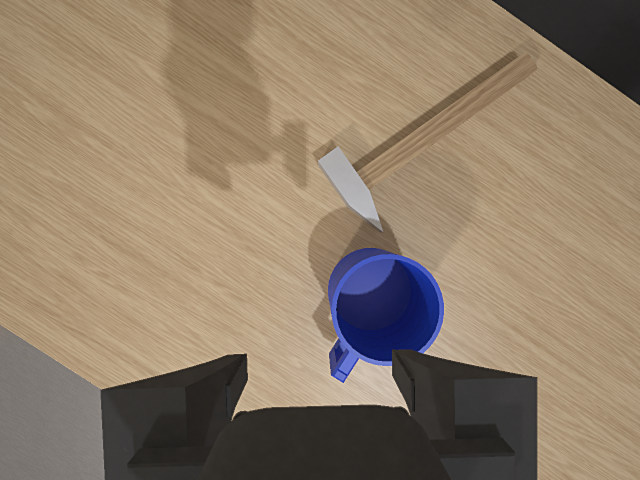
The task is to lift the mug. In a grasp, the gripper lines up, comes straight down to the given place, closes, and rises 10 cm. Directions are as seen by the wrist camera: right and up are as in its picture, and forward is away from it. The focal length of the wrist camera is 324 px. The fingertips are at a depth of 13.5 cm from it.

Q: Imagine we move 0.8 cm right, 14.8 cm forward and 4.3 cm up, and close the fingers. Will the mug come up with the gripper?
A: No
